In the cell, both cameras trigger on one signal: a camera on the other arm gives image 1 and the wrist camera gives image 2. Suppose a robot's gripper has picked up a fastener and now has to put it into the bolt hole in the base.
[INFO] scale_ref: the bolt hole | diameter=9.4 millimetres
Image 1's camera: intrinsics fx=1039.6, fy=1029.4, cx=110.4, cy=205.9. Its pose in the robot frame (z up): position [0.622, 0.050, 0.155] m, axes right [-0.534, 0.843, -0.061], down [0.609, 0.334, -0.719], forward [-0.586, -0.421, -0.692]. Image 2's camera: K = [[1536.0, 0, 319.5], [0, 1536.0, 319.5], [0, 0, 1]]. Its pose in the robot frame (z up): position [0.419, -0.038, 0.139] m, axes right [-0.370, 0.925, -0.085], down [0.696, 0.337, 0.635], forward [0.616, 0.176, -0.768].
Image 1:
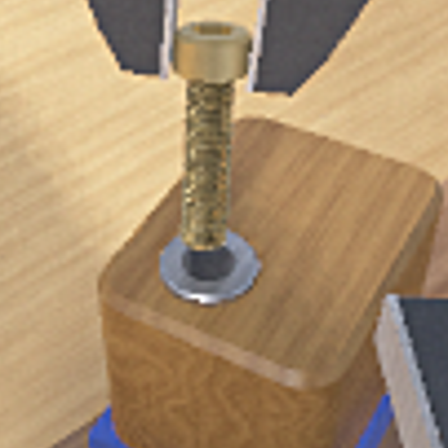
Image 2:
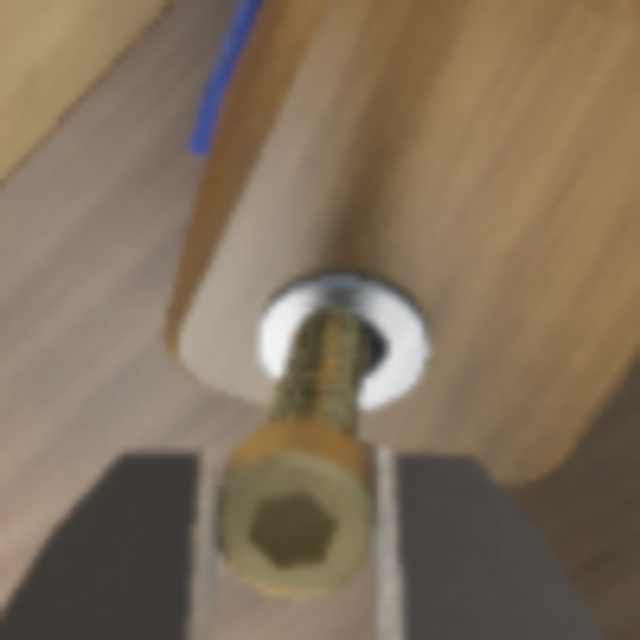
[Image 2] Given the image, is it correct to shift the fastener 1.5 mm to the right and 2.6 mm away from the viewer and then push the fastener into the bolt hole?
No. Swing the fastener's rear end 18° away from the viewer, pivoting on its tip. Then make that move, and slide it straight in.

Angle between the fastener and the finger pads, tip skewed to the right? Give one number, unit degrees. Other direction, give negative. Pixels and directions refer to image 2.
5

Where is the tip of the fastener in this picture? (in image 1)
(203, 240)

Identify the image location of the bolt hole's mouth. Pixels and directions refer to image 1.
(208, 261)

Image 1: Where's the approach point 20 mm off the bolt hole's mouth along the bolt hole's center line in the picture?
(209, 175)

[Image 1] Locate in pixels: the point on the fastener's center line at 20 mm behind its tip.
(208, 133)

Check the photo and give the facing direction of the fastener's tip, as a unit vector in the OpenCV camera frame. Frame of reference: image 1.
[0.00, 0.90, 0.44]

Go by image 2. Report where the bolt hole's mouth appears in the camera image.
(343, 348)

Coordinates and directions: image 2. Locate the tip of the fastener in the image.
(328, 342)

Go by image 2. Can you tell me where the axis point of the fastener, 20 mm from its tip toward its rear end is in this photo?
(311, 430)

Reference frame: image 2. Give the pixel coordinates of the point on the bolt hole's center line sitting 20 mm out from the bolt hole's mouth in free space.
(327, 492)

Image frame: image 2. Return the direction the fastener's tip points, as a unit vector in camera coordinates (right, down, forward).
[0.08, -0.36, 0.93]

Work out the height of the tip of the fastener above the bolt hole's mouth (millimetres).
2.4

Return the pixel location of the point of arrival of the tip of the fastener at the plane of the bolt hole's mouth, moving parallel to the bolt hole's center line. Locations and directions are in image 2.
(330, 326)

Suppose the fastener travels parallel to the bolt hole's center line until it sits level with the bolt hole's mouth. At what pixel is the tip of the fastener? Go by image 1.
(203, 249)

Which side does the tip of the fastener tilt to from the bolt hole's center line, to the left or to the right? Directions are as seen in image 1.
left

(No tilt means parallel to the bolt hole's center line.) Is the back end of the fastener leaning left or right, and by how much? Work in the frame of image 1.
Right, 2°

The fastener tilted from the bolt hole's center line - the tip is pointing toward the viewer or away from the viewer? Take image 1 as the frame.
toward

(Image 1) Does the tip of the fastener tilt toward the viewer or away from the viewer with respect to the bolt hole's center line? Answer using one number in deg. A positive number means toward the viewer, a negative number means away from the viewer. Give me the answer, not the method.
18
